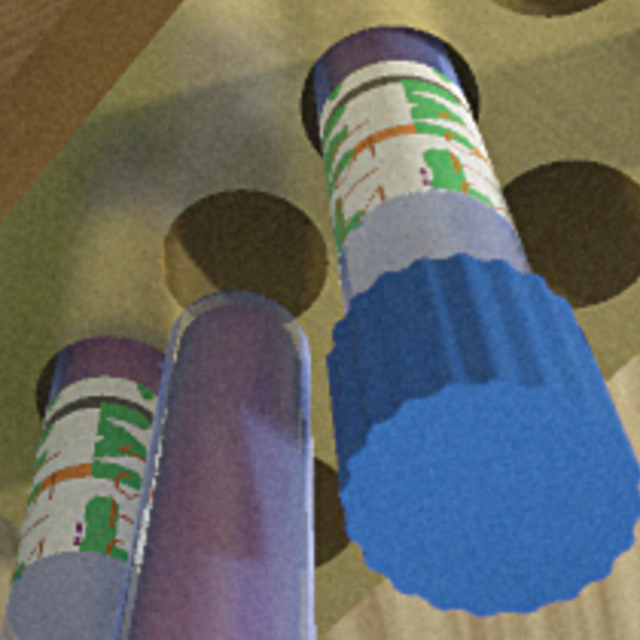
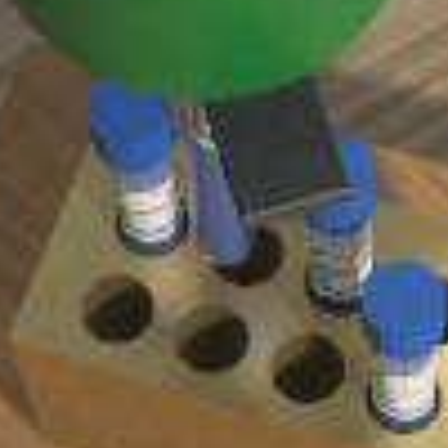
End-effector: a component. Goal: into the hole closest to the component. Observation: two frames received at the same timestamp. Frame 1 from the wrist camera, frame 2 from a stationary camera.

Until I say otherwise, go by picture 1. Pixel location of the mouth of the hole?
(244, 262)

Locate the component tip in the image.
(238, 349)

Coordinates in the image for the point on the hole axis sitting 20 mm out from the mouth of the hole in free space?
(245, 389)

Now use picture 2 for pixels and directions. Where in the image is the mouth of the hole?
(246, 252)

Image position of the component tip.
(222, 241)

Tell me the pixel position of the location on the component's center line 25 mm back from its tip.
(223, 180)

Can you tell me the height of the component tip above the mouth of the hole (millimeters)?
7.8 mm

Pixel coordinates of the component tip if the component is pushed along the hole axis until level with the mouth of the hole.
(225, 256)

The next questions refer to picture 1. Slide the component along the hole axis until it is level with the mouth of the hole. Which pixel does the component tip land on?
(238, 303)

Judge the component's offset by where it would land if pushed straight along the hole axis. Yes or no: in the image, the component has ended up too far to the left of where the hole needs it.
Yes

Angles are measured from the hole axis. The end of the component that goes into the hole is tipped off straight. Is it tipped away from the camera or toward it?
away

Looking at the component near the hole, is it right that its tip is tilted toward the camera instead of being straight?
No

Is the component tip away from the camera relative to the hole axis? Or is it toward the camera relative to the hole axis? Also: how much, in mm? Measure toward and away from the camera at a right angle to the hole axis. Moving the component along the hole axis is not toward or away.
away, 5.2 mm

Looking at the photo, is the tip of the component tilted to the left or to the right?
To the right.

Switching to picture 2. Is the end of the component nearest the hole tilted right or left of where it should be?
left

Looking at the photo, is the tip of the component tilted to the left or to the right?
To the left.
